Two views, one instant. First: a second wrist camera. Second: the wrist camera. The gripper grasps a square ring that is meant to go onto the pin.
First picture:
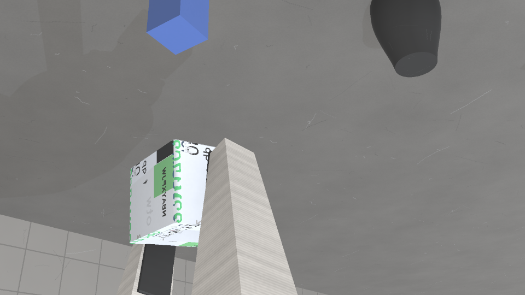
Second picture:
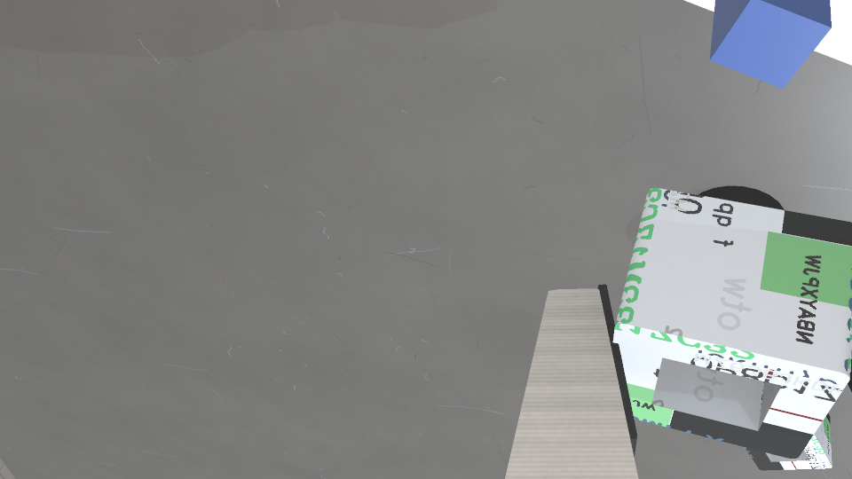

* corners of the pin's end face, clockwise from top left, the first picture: [146, 32], [179, 14], [208, 39], [175, 54]
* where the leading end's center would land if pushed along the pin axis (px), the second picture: [743, 82]
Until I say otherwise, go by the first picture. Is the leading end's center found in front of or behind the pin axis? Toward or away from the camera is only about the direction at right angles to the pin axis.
behind
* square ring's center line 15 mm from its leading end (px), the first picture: [193, 212]
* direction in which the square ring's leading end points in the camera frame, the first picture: [-0.08, -0.93, 0.35]
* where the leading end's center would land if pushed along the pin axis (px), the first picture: [195, 49]
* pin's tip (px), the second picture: [768, 44]
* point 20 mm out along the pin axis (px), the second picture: [766, 123]
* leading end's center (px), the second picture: [734, 259]
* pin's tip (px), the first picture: [177, 35]
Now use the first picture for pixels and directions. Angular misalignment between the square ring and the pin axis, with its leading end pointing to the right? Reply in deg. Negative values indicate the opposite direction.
-3.6
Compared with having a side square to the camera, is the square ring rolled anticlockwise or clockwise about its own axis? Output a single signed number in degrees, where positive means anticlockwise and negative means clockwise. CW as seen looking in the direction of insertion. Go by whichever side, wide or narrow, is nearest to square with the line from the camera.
-31.4
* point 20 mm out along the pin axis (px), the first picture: [174, 88]
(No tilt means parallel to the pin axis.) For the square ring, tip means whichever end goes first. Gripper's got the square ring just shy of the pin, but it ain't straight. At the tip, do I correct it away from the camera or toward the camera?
Away
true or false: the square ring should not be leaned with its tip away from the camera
false
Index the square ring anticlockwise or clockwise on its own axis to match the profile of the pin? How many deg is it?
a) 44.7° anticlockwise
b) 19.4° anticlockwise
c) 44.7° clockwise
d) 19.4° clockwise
d
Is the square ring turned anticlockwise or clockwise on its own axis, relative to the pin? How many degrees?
19.4° anticlockwise
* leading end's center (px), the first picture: [191, 161]
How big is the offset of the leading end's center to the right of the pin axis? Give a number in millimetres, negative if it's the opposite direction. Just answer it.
5.9
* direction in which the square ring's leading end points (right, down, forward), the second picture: [0.32, -0.79, 0.52]
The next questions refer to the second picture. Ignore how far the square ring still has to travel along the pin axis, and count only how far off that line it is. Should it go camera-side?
Yes.
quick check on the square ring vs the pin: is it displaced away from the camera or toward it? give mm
away from the camera, 7.6 mm
